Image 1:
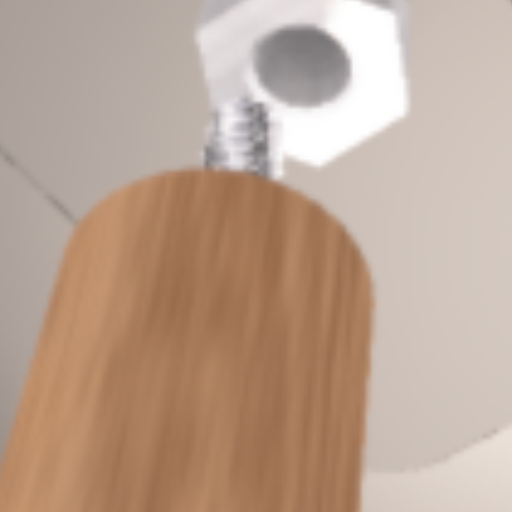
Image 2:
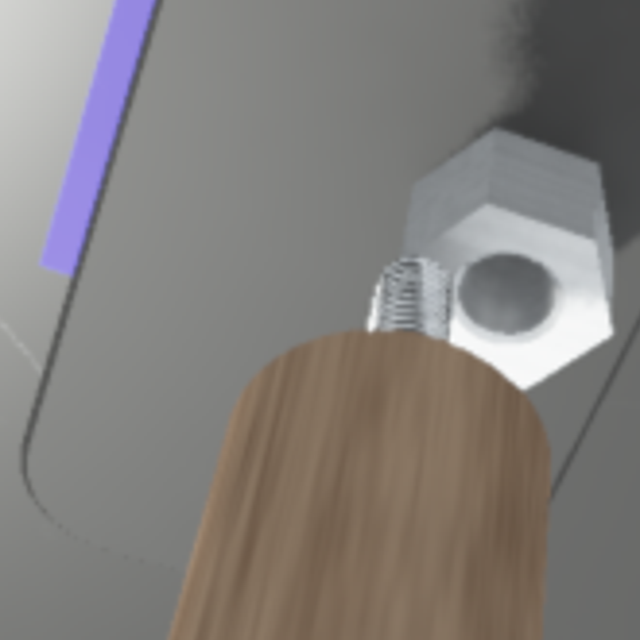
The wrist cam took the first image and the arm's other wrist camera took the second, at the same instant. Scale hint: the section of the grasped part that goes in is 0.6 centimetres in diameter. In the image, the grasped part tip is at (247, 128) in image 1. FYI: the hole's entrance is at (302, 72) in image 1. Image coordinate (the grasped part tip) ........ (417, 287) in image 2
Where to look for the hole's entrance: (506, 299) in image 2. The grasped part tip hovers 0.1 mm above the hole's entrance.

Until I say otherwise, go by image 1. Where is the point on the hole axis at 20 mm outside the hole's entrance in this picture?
(279, 230)
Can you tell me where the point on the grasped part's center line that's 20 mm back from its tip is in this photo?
(218, 290)
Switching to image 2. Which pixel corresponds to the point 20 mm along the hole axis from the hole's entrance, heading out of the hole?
(490, 466)
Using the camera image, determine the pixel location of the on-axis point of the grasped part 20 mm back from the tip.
(390, 454)
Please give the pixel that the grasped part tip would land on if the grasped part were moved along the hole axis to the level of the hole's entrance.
(417, 286)
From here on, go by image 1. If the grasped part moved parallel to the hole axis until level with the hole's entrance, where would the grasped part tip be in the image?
(247, 127)
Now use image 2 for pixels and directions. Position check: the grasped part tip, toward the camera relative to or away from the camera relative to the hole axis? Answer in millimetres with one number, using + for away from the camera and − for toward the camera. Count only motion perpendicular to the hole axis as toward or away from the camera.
-0.1
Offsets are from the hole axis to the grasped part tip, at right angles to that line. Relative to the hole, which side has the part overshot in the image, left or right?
Left
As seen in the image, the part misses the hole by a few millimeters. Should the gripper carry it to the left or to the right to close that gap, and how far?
To the right, 6.8 mm
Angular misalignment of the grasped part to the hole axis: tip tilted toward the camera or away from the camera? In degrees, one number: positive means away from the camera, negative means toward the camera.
0
